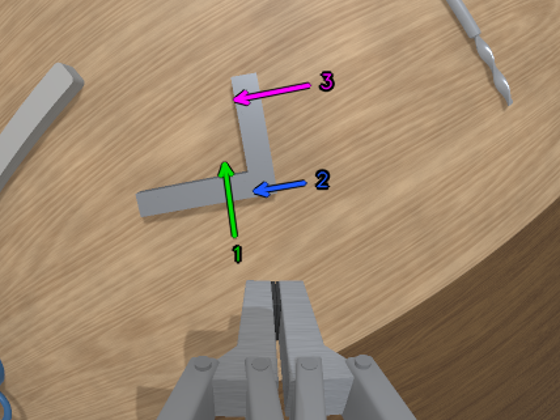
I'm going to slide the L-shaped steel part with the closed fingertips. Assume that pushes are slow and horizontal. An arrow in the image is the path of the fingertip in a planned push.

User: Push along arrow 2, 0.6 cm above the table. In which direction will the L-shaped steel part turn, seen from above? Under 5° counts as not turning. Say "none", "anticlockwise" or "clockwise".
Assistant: clockwise
